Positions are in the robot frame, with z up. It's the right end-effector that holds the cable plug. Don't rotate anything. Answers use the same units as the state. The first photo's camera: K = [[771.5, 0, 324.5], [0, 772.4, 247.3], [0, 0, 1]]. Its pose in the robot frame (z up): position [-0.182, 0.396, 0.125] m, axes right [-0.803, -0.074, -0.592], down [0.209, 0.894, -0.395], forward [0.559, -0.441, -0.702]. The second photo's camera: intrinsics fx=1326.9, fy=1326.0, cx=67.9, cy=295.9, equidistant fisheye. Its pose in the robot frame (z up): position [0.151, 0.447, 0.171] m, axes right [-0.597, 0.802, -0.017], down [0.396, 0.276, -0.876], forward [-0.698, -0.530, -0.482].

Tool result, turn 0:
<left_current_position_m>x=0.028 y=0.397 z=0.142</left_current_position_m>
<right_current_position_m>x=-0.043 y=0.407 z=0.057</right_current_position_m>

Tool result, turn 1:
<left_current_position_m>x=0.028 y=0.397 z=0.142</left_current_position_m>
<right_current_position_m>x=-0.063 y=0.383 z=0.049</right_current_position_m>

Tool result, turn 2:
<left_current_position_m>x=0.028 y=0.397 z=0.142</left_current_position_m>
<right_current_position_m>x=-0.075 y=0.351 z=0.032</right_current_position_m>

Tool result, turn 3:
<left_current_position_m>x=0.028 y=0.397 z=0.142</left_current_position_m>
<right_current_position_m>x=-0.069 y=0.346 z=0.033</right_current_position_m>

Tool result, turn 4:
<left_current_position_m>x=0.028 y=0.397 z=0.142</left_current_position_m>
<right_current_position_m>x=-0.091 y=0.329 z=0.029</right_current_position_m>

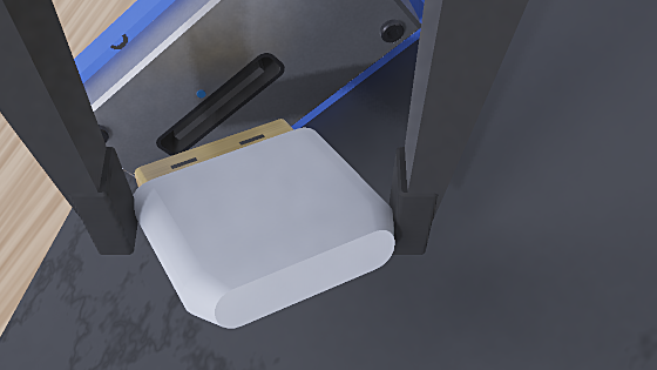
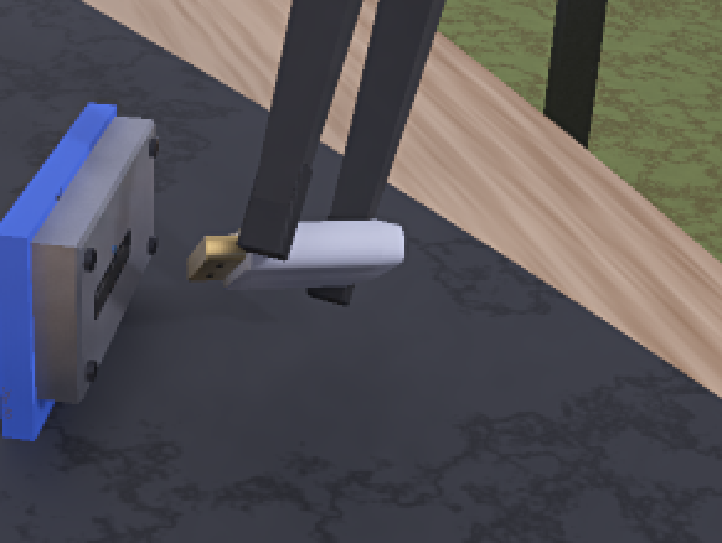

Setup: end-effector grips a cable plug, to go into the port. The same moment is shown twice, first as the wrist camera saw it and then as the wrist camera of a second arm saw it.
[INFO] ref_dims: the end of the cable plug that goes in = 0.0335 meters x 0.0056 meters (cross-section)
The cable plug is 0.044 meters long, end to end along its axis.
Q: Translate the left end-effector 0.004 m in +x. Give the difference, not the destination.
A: x=0.004 y=0.000 z=0.000

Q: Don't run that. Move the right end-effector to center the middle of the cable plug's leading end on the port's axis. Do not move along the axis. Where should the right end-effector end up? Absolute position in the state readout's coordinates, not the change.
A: x=-0.091 y=0.329 z=0.023
